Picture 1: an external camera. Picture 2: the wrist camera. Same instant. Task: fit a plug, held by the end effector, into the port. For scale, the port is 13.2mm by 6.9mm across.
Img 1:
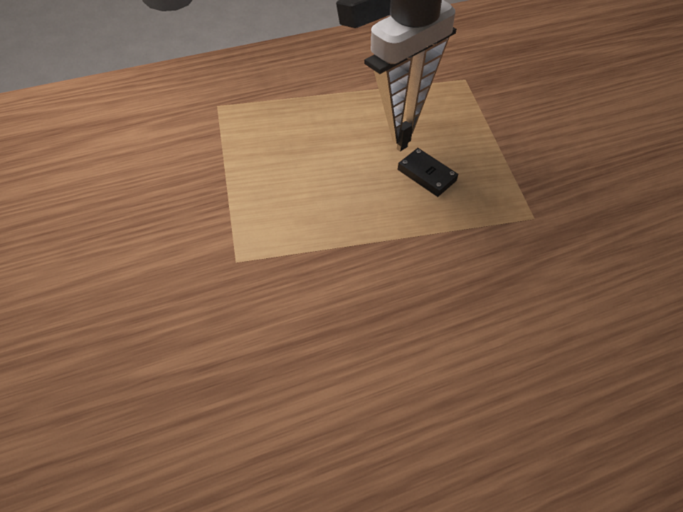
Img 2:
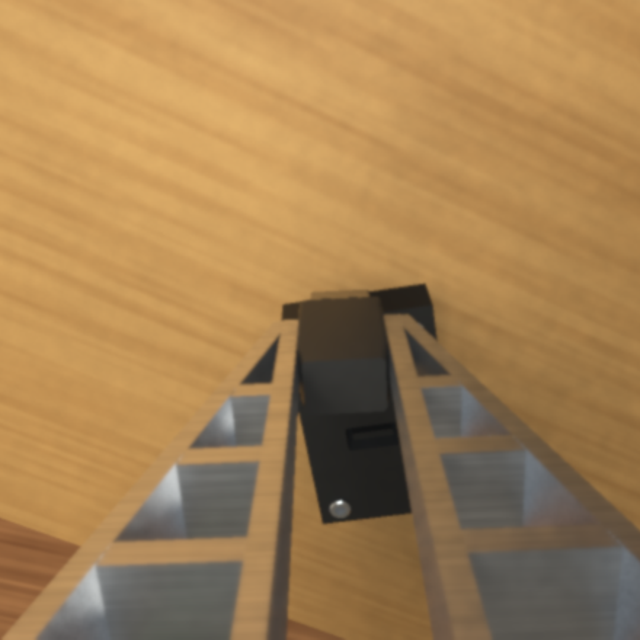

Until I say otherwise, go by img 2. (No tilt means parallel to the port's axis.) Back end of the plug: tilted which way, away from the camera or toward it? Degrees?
Toward the camera, 3°

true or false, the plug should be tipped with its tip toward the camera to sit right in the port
true

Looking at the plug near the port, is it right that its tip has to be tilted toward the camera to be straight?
Yes

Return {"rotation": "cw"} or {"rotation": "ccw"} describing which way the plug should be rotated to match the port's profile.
{"rotation": "ccw"}

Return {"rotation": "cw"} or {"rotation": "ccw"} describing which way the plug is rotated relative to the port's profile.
{"rotation": "cw"}

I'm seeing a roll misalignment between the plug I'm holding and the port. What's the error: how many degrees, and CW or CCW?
6° CW

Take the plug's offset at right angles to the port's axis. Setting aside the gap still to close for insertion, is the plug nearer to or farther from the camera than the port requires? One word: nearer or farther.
nearer

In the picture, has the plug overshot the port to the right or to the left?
It has overshot to the left.
